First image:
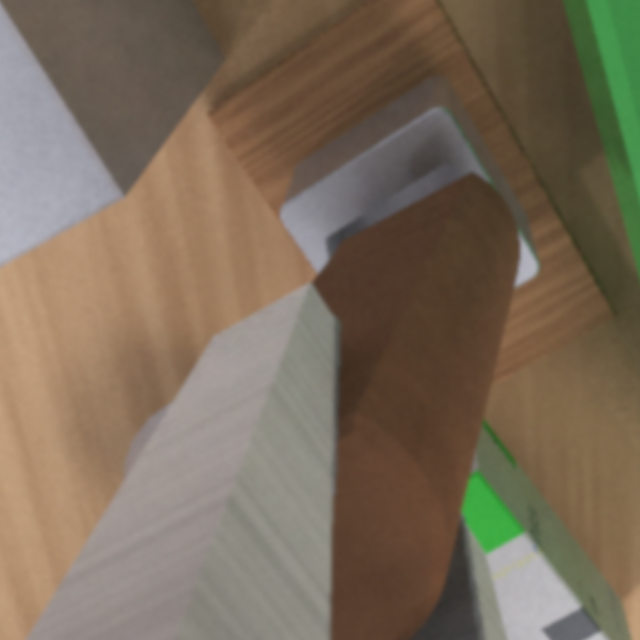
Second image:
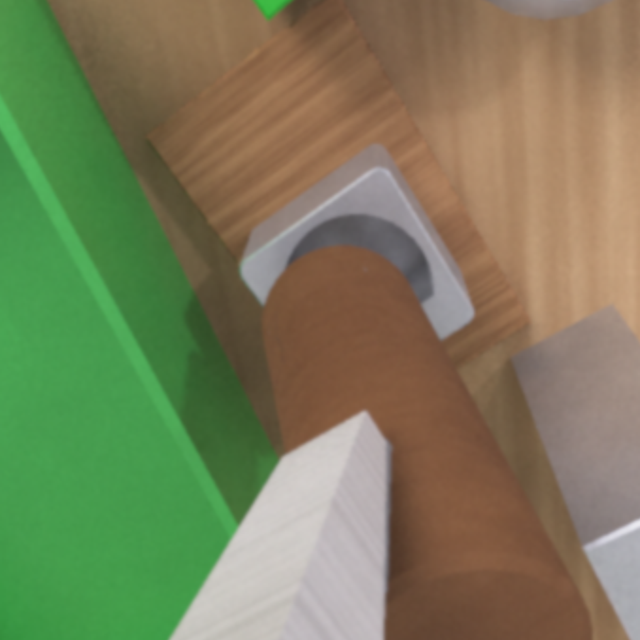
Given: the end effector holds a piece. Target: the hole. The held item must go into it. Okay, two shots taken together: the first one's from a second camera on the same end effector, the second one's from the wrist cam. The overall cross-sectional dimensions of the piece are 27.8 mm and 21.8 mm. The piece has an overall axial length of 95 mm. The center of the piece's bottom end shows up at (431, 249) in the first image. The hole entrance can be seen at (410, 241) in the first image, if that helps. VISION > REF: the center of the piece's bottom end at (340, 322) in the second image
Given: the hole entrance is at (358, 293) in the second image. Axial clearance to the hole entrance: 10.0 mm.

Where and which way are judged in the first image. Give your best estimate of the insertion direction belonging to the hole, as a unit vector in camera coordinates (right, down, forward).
[0.05, -0.51, 0.86]
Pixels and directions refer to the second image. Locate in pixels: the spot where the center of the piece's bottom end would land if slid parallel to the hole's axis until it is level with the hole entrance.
(340, 305)
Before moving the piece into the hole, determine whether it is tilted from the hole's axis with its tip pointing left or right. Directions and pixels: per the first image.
Right
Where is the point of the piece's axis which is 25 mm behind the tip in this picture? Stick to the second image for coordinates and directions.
(361, 382)
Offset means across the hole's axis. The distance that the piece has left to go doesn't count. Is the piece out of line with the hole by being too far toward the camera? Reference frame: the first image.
Yes
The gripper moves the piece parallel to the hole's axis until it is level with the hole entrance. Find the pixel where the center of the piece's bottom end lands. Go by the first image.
(431, 229)
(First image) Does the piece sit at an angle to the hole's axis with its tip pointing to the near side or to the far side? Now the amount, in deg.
3.8 degrees to the far side
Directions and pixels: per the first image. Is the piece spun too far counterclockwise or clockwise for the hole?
Clockwise
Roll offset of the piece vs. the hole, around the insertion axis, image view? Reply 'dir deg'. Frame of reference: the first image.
cw 2.5
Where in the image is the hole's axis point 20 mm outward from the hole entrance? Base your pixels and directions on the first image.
(409, 285)
